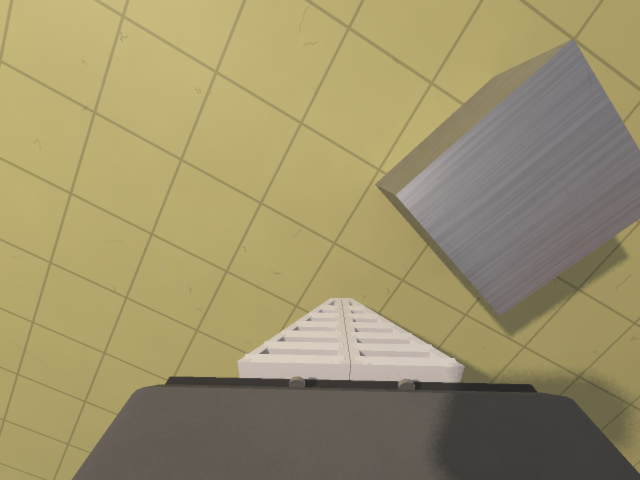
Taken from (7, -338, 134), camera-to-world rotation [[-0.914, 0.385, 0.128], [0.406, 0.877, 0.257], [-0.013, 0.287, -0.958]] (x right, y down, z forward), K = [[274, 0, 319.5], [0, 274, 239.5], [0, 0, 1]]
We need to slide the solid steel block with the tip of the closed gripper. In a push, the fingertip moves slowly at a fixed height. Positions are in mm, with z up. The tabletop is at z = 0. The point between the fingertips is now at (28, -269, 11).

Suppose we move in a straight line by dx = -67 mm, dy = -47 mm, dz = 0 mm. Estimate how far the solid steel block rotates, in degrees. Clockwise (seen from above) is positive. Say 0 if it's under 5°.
22

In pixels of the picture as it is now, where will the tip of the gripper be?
(443, 159)

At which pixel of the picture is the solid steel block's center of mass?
(496, 190)
